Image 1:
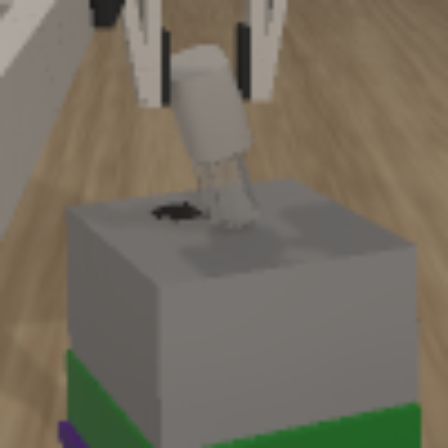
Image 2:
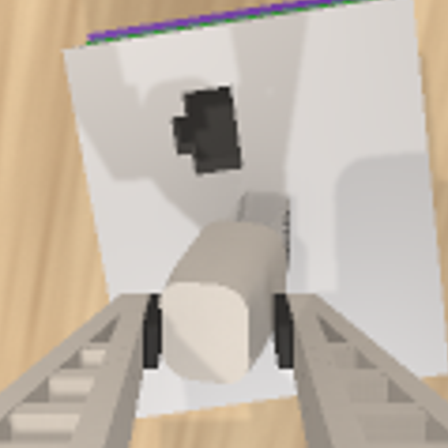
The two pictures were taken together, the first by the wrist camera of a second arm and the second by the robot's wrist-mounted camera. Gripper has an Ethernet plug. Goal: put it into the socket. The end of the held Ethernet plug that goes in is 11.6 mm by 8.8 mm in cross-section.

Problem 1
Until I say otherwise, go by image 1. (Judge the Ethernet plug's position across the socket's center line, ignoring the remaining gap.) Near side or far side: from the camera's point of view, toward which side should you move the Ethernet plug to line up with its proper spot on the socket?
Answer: Far side
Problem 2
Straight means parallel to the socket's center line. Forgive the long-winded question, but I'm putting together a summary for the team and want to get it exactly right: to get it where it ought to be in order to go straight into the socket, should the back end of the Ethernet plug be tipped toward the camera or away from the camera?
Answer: Away
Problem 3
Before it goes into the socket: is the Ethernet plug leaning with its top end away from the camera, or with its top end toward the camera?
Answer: toward
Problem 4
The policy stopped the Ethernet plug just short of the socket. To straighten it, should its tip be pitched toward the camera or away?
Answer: Its tip should be pitched toward the camera.
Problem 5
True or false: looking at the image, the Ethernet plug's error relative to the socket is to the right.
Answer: True
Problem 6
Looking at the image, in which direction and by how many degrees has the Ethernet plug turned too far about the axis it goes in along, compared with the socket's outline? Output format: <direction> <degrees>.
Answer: clockwise 9
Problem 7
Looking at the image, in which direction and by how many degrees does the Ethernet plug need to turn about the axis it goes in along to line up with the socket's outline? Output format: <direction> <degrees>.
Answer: counterclockwise 9
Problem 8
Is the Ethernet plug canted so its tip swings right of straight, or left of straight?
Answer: Right
